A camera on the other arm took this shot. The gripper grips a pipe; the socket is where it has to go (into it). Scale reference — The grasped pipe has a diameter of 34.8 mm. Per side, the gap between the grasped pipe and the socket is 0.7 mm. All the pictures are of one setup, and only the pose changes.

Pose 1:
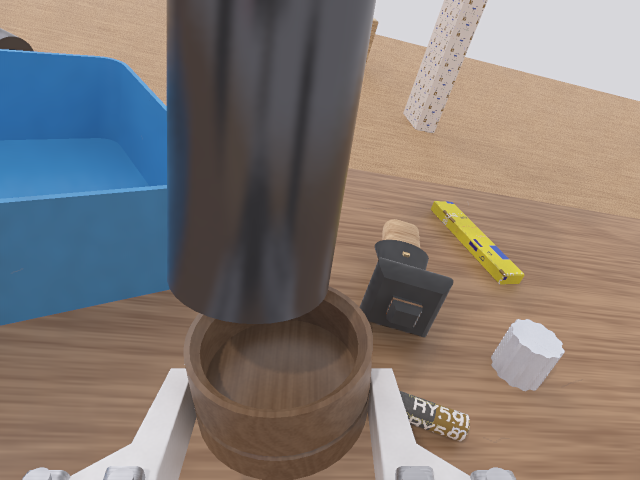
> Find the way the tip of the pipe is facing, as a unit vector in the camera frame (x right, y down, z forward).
[-0.13, 0.89, 0.44]

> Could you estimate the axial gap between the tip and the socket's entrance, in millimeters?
14 mm

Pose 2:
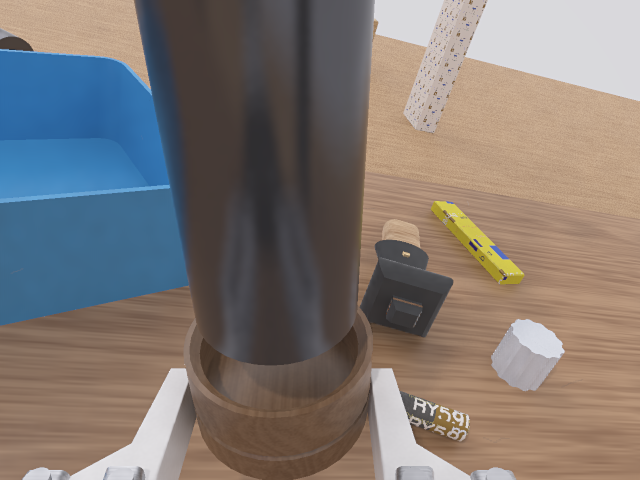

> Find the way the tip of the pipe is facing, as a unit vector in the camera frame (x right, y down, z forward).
[0.00, 0.82, 0.57]

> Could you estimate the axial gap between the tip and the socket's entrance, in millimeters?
10 mm

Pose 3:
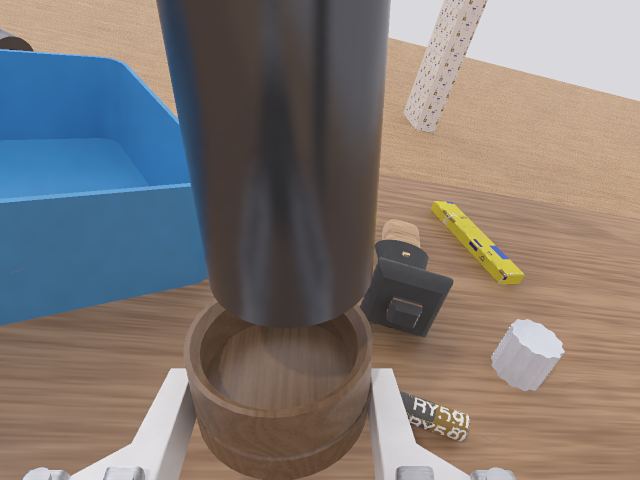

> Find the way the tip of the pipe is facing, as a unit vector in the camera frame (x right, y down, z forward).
[0.01, 0.80, 0.59]

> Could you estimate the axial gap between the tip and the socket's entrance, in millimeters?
17 mm

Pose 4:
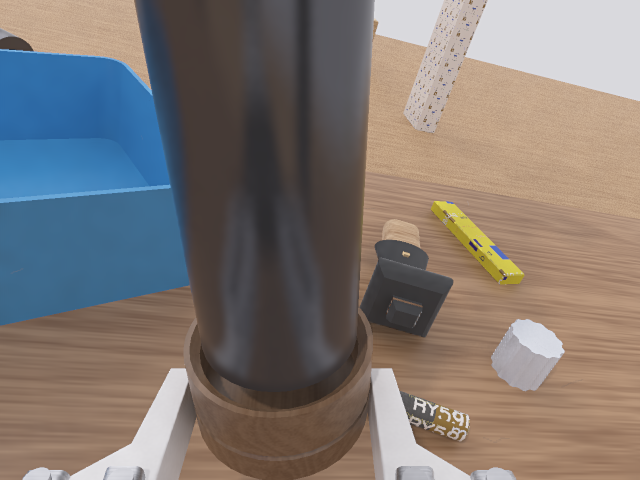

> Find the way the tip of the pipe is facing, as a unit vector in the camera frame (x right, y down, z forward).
[0.00, 0.82, 0.57]

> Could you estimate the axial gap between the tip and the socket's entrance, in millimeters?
2 mm

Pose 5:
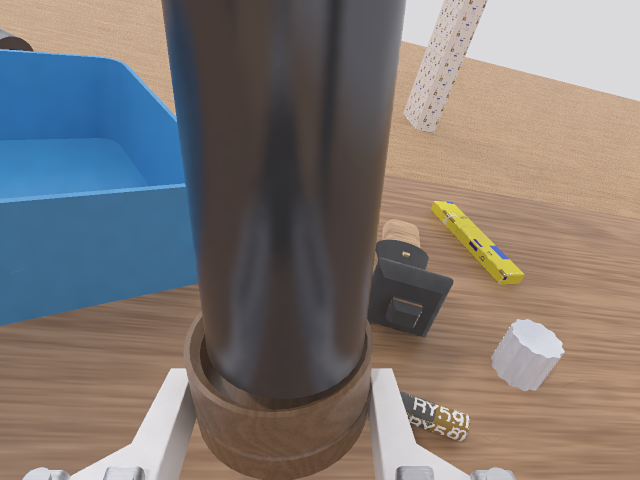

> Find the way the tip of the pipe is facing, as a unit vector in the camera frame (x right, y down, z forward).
[-0.04, 0.82, 0.57]

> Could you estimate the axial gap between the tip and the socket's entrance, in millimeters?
3 mm

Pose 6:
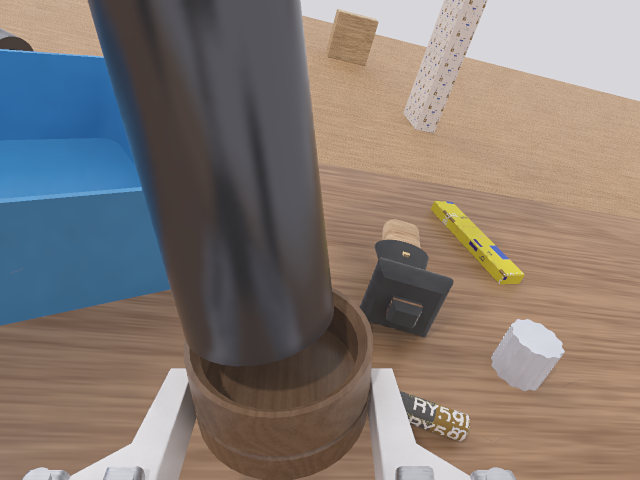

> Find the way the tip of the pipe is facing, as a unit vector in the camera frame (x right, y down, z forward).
[0.10, 0.88, 0.47]

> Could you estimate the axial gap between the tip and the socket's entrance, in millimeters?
3 mm

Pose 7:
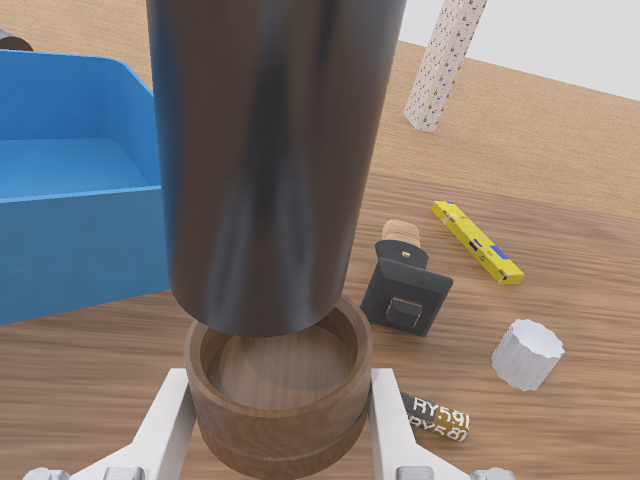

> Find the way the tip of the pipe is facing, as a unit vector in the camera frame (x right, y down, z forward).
[-0.13, 0.77, 0.62]

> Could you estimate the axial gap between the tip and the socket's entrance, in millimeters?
21 mm

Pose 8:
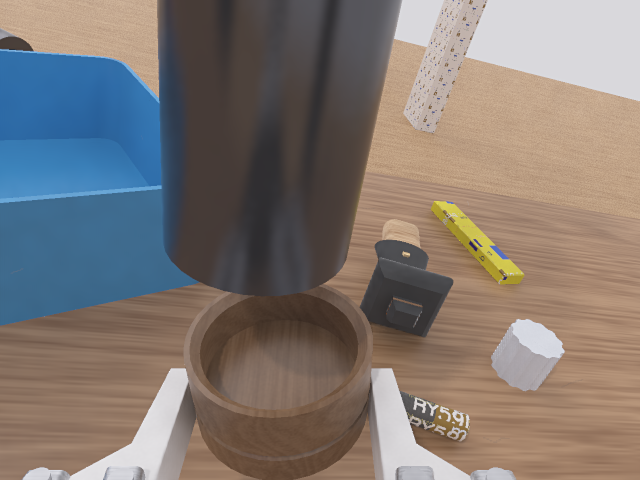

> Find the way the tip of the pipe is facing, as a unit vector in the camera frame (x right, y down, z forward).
[-0.15, 0.83, 0.54]

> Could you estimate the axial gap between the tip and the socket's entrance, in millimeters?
29 mm
